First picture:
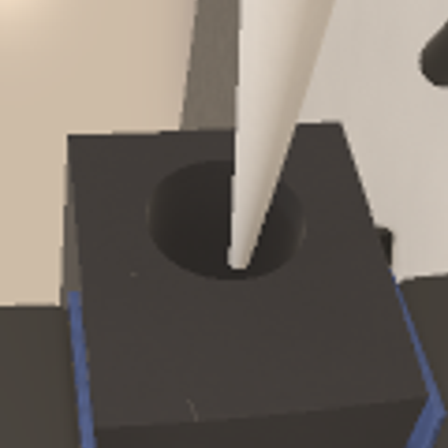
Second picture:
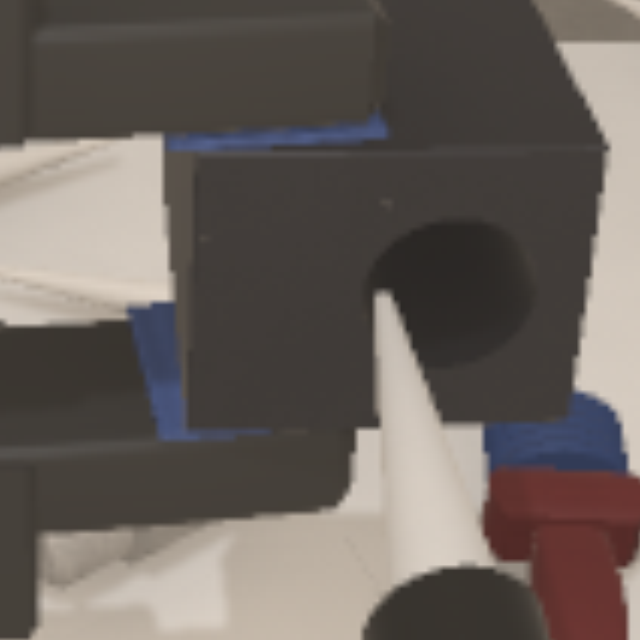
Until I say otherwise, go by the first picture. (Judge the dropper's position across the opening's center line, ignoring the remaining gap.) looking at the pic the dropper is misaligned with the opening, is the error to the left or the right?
to the right
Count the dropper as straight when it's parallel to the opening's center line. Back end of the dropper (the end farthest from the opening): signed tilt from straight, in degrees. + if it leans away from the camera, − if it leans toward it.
-2°
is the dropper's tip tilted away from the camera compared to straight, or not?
yes
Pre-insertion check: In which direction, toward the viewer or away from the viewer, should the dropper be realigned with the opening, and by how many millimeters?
Away from the viewer, 5.7 mm
